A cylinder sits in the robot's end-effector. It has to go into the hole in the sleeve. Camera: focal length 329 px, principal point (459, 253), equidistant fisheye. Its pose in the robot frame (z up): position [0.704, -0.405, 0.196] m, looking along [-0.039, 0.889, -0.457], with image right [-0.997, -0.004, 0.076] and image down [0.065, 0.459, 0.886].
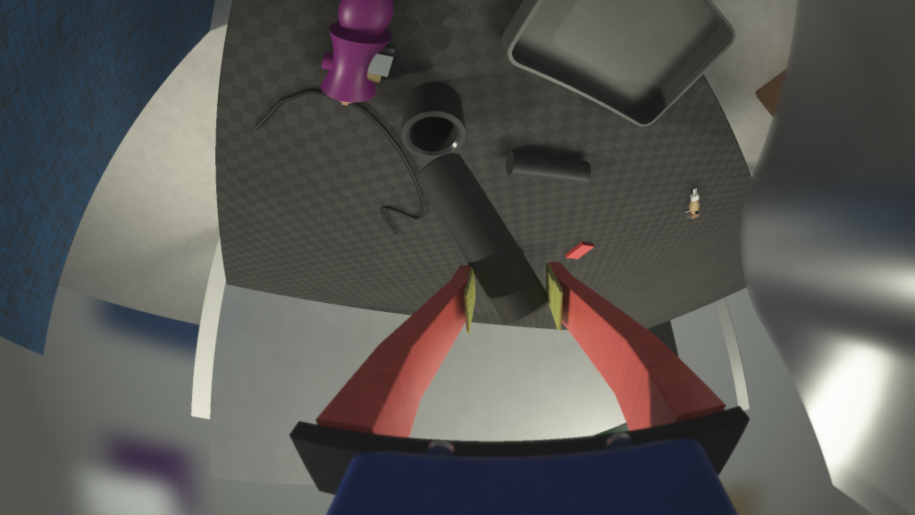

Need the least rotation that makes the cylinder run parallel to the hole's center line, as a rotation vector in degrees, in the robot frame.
[18, 27, 0]
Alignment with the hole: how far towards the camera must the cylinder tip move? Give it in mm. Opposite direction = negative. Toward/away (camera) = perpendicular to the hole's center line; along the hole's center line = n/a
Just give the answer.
-4.8
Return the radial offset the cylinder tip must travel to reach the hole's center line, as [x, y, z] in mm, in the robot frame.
[2.0, 4.8, 0.0]
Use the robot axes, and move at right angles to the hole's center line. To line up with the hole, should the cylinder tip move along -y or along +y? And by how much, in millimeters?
+y, 4.8 mm
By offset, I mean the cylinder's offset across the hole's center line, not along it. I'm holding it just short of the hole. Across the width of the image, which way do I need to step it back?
To the left.
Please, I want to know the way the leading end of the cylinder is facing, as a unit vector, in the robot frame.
[0.45, -0.30, -0.84]
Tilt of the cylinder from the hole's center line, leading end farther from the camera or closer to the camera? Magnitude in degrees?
closer, 19.0°
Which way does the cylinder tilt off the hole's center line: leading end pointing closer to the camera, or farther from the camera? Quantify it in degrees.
closer, 19.0°
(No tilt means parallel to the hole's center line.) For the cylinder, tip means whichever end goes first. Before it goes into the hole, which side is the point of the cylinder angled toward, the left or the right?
It's angled toward the left.
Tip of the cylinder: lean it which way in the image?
Right
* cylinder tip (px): (437, 166)
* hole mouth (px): (433, 136)
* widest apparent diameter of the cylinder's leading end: 43 px
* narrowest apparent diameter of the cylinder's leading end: 15 px
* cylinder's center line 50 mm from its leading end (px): (483, 238)
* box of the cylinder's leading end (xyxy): [419, 153, 456, 178]
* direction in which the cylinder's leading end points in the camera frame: [-0.51, -0.85, 0.10]
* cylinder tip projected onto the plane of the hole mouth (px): (436, 131)
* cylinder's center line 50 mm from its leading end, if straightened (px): (441, 240)
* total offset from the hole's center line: 5.2 mm
